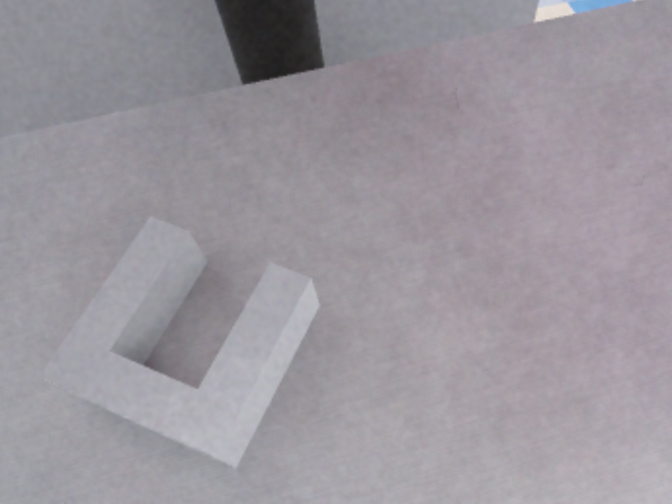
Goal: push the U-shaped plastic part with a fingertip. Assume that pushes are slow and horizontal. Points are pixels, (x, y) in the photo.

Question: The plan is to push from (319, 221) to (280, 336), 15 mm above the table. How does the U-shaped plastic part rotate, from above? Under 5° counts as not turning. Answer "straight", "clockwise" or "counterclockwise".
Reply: clockwise

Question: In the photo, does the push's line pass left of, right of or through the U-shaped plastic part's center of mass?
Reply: Right of it

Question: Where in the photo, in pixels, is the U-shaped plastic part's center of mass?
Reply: (184, 350)

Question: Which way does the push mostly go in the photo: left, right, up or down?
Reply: down
